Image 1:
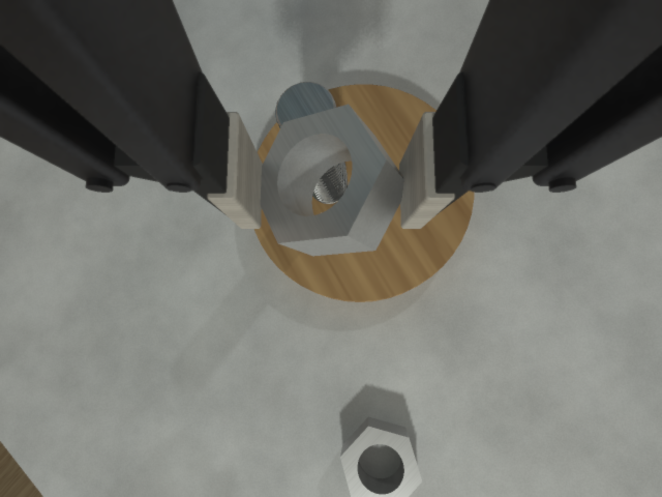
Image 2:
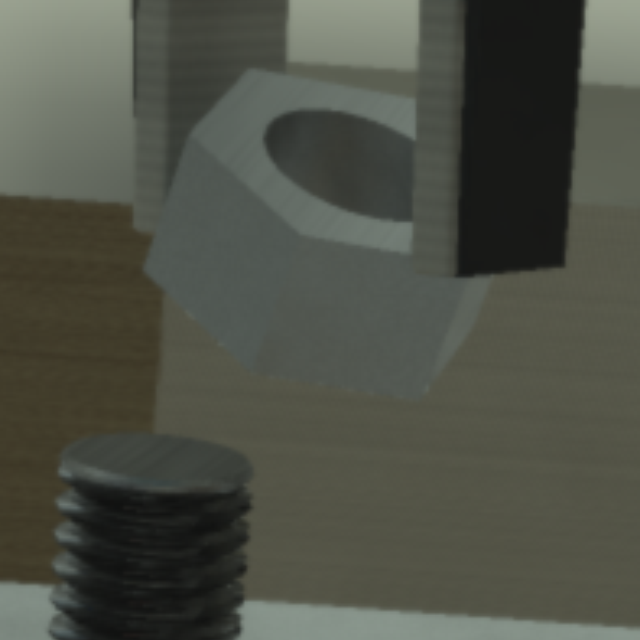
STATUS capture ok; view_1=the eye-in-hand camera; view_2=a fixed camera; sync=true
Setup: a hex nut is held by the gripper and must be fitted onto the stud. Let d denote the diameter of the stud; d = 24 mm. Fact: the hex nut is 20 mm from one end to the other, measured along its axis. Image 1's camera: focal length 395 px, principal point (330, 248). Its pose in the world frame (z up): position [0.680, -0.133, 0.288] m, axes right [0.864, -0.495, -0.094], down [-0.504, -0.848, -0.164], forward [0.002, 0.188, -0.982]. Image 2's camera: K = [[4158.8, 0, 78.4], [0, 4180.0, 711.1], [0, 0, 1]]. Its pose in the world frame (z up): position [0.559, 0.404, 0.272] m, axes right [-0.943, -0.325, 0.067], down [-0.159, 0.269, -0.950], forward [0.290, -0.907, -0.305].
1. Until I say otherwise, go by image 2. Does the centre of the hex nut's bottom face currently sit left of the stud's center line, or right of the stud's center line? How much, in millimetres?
Right, 16.9 mm

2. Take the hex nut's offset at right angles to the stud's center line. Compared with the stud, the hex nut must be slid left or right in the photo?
Left

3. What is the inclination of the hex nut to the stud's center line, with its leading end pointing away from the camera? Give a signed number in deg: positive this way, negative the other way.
19

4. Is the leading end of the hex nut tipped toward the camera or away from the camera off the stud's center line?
Away

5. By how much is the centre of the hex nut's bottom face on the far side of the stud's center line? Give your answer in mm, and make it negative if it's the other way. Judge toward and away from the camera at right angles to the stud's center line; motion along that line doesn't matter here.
38.0

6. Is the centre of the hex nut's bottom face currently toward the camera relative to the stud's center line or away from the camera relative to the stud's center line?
Away

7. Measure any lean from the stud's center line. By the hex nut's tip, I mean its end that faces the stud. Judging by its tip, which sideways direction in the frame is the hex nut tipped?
Left

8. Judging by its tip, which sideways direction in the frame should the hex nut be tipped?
Right

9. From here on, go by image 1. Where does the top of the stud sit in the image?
(305, 108)

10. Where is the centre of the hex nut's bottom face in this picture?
(344, 196)

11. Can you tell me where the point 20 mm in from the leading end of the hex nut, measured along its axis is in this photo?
(313, 174)

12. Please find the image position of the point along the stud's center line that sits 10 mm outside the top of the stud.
(300, 94)

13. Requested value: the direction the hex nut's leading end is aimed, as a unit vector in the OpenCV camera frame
[0.47, 0.20, 0.86]

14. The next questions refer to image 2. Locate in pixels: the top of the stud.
(157, 456)

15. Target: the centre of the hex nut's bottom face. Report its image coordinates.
(308, 300)

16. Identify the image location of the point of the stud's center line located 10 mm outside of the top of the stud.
(163, 373)

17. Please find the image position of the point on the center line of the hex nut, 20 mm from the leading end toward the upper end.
(358, 167)

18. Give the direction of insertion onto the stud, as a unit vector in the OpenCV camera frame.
[-0.07, 0.95, 0.31]

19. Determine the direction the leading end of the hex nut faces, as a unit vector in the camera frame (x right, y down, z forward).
[-0.27, 0.76, 0.59]

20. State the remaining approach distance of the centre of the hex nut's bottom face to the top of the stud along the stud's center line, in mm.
11.9 mm

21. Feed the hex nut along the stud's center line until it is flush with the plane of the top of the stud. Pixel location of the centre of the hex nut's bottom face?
(301, 393)

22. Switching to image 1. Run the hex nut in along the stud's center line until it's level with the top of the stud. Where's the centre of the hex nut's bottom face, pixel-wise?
(346, 206)

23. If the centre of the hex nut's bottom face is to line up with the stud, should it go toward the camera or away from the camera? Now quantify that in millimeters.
Away, 41.3 mm

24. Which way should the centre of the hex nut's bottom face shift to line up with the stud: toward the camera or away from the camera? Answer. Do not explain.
Away
